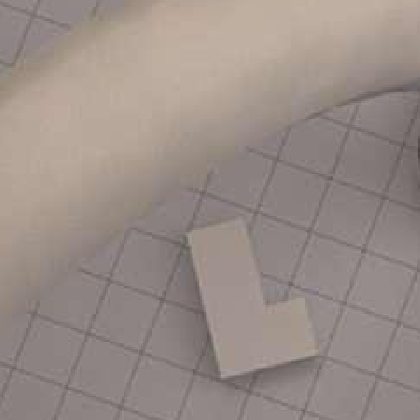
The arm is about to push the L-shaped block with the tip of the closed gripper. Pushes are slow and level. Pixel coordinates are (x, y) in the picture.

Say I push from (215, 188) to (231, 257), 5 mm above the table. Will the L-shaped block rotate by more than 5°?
No
